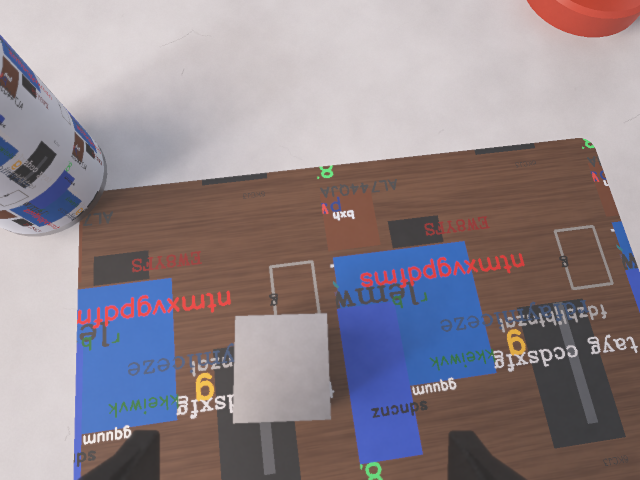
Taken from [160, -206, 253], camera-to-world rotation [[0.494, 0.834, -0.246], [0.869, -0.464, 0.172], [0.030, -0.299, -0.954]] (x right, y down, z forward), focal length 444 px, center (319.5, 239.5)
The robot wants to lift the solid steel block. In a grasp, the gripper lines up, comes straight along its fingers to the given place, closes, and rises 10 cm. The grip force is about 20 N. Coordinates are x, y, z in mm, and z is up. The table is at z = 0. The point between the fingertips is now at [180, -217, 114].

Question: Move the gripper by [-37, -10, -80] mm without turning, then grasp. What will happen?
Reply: It's held firmly, and lifts cleanly.
